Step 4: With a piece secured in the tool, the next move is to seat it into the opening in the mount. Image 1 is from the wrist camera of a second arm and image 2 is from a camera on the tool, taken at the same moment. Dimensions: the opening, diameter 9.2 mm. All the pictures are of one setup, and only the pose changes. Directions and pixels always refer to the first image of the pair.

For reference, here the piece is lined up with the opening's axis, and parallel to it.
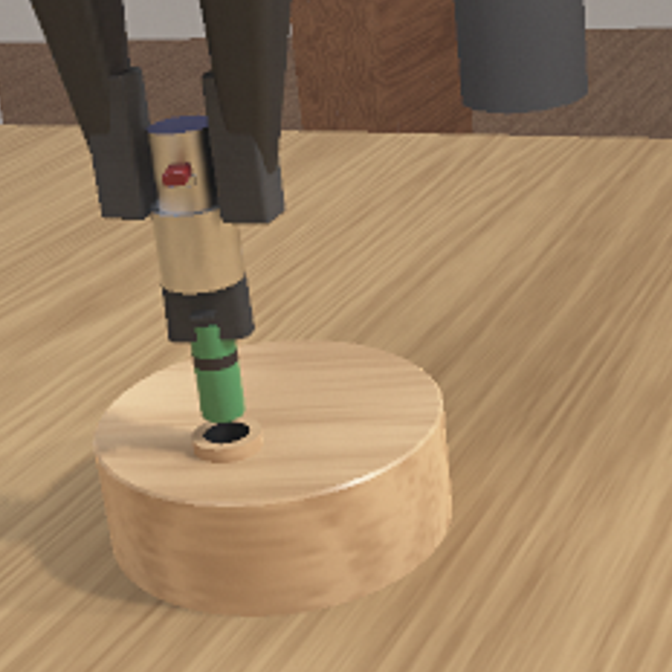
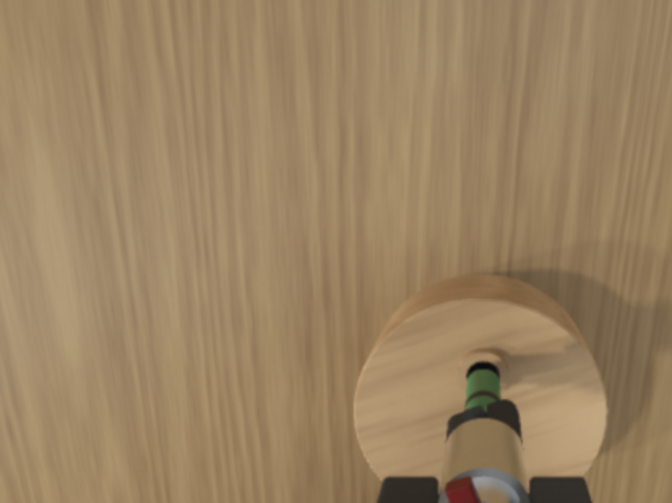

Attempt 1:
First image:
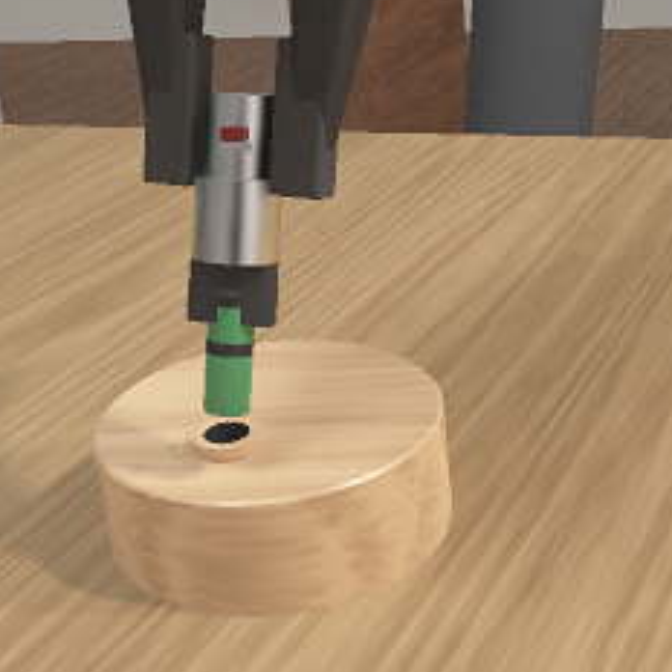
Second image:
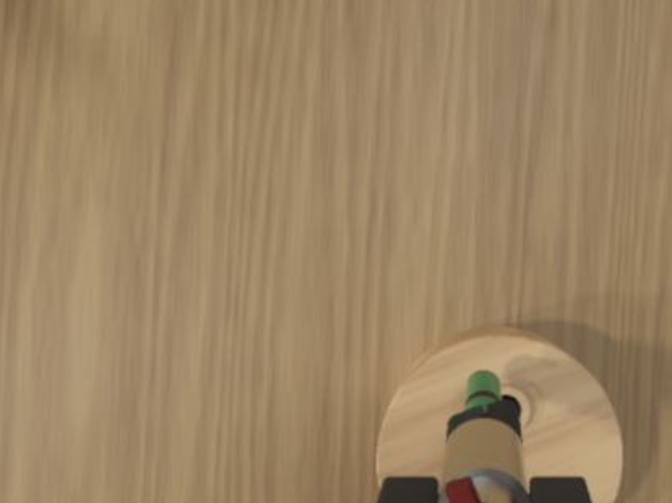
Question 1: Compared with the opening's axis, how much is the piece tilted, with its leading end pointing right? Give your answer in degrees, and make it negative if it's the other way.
-11
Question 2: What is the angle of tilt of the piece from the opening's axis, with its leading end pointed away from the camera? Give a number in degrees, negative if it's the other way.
-11
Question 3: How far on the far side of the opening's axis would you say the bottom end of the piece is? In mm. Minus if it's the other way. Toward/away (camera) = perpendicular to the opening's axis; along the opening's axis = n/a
-12.3
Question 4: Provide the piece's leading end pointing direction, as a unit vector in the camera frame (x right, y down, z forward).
[-0.05, 0.99, 0.15]
